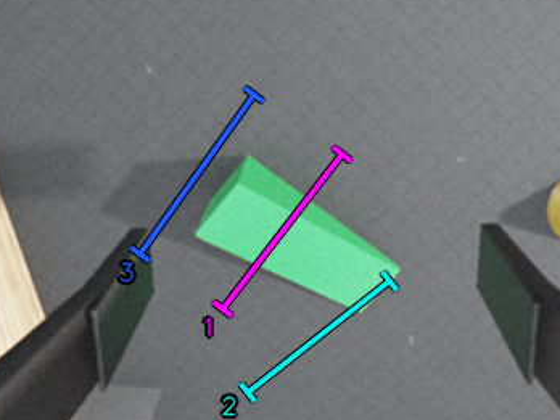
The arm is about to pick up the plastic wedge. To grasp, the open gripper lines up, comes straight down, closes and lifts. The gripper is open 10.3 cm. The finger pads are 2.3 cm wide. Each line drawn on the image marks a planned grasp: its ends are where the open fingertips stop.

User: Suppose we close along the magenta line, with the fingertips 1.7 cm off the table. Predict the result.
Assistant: It's held firmly, and lifts cleanly.
